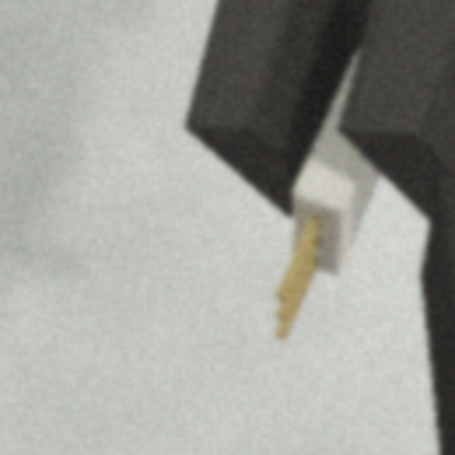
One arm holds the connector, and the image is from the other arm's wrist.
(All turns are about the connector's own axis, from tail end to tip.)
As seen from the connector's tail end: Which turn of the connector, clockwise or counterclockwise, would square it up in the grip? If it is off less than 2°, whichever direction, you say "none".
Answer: Clockwise
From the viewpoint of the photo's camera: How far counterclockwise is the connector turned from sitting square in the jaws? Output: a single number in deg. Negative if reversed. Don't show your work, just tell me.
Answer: -27
